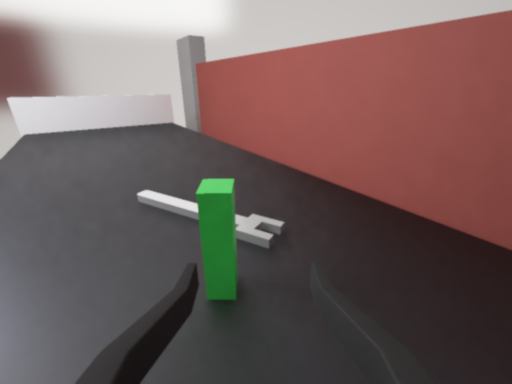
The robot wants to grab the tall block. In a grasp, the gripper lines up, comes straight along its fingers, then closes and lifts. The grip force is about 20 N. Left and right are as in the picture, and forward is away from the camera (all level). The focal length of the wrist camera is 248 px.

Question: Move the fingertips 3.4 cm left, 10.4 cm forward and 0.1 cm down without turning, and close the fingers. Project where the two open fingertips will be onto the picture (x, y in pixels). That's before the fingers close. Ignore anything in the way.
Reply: [184, 189] and [245, 189]

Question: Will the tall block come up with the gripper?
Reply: Yes

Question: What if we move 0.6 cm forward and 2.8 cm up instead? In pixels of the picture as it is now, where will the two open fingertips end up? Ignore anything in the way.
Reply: [194, 213] and [313, 213]

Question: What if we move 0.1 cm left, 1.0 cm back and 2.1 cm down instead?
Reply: [194, 325] and [308, 324]
